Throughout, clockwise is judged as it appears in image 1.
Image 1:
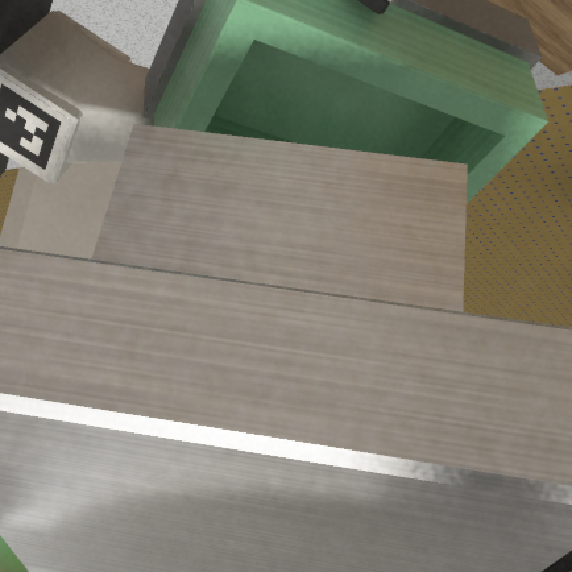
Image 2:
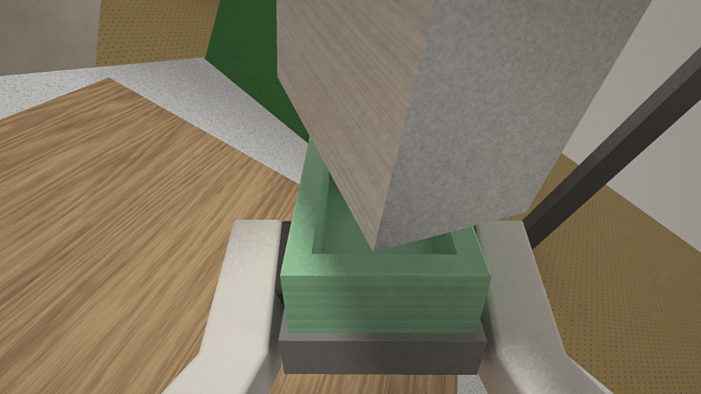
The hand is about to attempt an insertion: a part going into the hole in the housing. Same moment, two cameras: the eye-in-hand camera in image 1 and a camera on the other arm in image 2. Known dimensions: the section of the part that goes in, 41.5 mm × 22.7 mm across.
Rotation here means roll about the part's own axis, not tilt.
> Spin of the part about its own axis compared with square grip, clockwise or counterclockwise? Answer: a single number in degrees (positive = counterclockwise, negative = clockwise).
+1
